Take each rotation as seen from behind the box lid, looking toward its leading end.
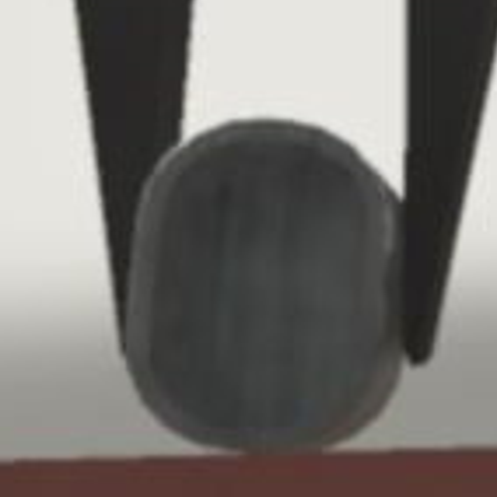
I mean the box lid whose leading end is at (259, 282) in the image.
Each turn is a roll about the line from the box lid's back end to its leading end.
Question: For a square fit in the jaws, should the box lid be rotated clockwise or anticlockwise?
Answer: clockwise
